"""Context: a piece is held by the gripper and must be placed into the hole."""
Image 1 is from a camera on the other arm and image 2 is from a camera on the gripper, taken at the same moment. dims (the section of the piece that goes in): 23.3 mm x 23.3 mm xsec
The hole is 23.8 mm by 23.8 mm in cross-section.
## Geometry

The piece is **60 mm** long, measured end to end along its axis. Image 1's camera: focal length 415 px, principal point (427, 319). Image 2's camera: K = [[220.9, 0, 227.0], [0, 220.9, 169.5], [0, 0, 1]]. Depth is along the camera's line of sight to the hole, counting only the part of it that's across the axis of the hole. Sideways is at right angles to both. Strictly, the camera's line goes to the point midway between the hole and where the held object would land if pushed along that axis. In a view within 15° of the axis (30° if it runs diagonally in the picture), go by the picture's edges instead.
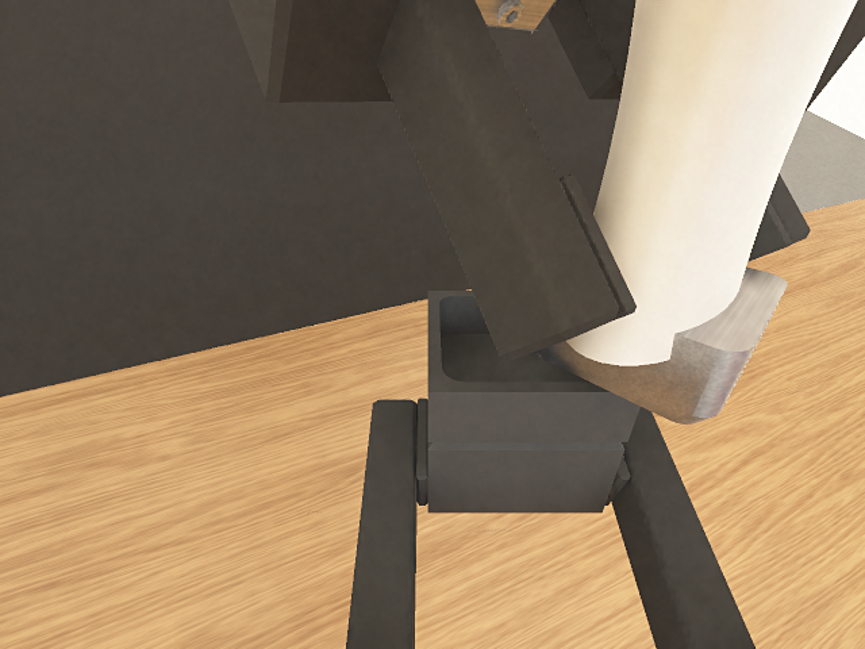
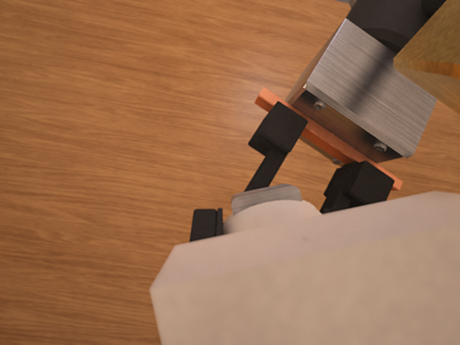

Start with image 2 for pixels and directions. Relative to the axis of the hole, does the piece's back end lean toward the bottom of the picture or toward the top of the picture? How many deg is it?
0 deg
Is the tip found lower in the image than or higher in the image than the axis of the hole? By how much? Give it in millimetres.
Higher, 14.5 mm
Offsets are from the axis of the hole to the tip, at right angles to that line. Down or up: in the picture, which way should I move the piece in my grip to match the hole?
down
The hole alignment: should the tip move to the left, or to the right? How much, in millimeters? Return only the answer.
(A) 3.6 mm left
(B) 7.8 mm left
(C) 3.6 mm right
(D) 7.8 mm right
D
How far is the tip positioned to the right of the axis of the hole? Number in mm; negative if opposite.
-7.8
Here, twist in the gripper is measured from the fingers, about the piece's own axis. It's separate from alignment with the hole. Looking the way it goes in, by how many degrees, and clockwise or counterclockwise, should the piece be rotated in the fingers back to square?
It should be rotated 12° clockwise back to square.
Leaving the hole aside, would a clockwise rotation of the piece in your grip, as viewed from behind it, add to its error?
No
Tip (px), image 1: (634, 351)
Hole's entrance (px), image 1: (516, 332)
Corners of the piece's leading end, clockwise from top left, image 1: (528, 352), (597, 300), (740, 351), (692, 431)
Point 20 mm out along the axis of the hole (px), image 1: (533, 203)
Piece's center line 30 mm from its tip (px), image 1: (712, 106)
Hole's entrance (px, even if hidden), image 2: (283, 253)
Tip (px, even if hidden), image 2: (265, 217)
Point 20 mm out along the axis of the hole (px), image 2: (301, 279)
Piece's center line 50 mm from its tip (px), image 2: (325, 296)
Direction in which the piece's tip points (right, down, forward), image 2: [-0.02, -0.03, 1.00]
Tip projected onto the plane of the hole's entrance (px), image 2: (264, 216)
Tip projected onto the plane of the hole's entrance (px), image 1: (631, 362)
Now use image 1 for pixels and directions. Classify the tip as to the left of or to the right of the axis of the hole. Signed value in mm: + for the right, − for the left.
16.4
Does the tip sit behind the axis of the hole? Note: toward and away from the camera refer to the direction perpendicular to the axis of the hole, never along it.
No
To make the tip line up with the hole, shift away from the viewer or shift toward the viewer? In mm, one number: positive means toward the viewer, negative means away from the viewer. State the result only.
-1.6
